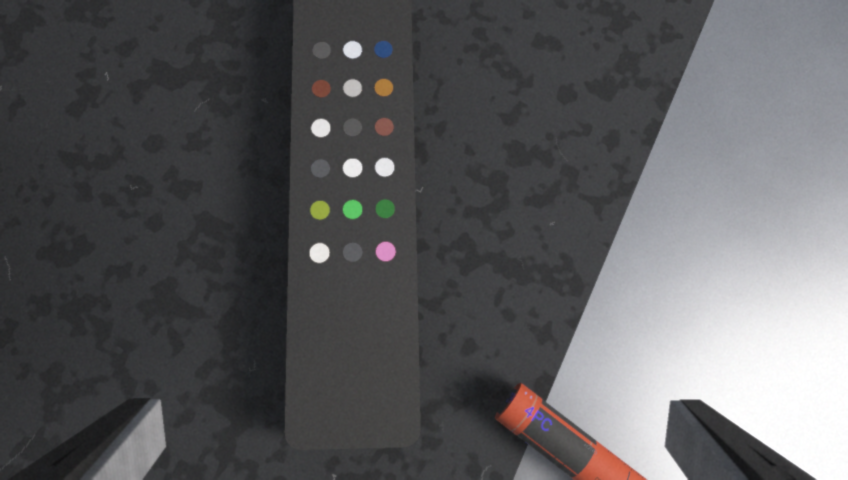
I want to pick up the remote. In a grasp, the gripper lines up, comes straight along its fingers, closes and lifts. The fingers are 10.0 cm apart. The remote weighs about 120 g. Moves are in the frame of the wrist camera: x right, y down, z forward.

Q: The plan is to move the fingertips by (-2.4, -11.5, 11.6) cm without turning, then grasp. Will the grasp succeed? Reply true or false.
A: true

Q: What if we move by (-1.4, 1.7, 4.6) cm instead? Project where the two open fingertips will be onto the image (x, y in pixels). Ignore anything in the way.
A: (188, 432) and (546, 432)
